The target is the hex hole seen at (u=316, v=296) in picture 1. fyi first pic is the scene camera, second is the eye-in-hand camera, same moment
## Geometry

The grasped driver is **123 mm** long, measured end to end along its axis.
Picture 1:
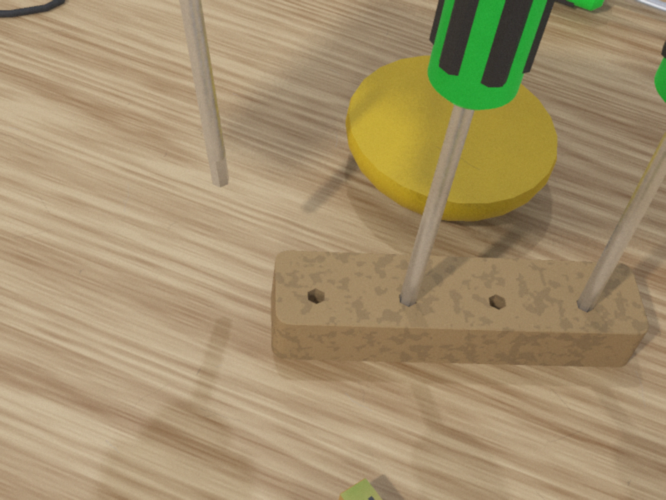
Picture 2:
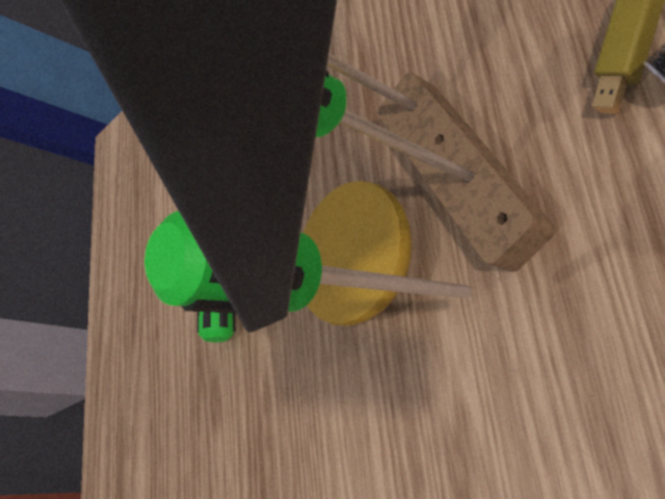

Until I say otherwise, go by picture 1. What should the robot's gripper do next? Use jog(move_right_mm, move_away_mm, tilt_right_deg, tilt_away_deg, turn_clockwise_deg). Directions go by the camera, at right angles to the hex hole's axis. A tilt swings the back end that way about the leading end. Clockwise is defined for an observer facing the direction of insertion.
jog(28.4, -15.7, 8, 1, -4)
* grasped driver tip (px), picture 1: (221, 181)
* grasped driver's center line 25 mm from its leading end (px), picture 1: (209, 111)
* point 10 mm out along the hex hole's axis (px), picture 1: (320, 273)
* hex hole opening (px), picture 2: (501, 218)
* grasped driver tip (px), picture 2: (467, 291)
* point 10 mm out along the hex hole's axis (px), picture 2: (486, 212)
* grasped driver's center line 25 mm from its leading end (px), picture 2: (427, 287)
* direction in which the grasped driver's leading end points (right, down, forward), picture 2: [0.65, 0.11, 0.75]
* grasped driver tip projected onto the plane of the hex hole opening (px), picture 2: (506, 302)
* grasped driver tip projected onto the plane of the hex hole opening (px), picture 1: (218, 241)
